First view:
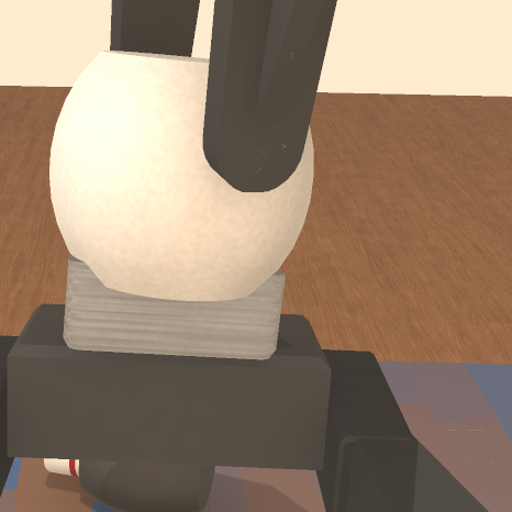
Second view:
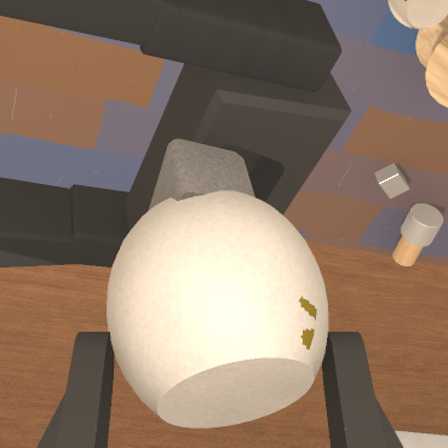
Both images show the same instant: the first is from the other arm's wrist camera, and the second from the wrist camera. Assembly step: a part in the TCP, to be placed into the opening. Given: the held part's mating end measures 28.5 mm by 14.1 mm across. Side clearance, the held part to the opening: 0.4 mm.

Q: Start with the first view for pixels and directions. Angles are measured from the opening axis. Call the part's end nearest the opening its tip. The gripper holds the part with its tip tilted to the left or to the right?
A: The tip is tilted to the left.
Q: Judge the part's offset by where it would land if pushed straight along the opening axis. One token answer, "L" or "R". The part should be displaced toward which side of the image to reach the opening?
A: R
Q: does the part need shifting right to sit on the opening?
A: yes
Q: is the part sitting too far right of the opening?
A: no
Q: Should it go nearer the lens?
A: No
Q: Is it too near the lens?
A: Yes
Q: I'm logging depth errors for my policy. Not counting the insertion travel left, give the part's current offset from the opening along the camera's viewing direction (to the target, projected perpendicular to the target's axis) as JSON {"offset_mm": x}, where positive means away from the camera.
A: {"offset_mm": -9.0}
